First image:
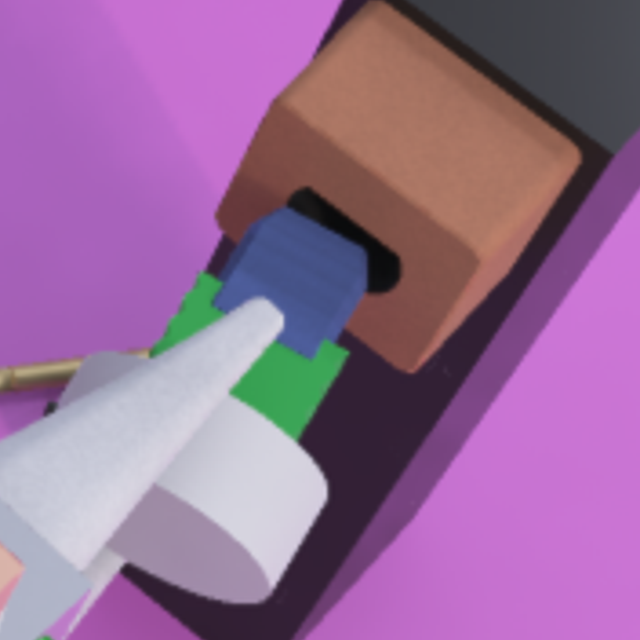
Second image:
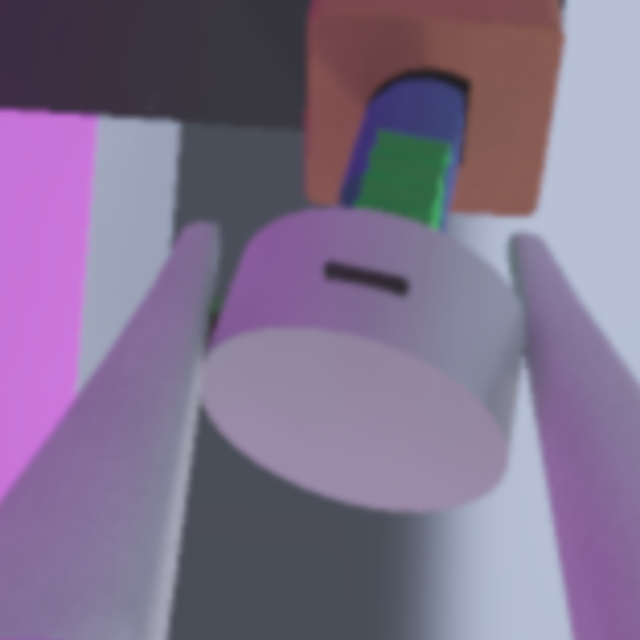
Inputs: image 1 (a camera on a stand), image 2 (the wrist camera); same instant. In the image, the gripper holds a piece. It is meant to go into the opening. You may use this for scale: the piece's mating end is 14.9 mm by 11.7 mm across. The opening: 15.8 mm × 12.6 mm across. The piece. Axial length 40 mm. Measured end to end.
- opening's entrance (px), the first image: (343, 240)
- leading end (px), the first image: (319, 238)
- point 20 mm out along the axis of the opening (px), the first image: (236, 353)
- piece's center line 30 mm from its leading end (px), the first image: (189, 453)
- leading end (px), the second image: (429, 115)
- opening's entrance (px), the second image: (428, 121)
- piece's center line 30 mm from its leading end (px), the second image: (373, 333)
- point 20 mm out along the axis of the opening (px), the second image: (429, 237)
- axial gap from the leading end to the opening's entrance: 1.6 mm
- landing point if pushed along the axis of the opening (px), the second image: (429, 107)
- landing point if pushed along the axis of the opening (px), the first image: (328, 229)
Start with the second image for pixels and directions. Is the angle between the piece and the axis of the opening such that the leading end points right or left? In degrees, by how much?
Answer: right, 11°
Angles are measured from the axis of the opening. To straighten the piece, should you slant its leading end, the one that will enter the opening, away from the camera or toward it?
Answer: away
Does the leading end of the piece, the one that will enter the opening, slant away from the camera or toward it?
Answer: toward
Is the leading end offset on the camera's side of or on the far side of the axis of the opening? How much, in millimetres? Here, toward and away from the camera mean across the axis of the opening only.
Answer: camera's side, 2.1 mm
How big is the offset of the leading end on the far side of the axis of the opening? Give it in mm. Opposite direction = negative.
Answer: -2.1
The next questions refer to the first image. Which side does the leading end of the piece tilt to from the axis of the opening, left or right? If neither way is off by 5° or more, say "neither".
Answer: left
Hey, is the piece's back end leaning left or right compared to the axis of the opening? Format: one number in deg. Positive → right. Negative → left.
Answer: 11
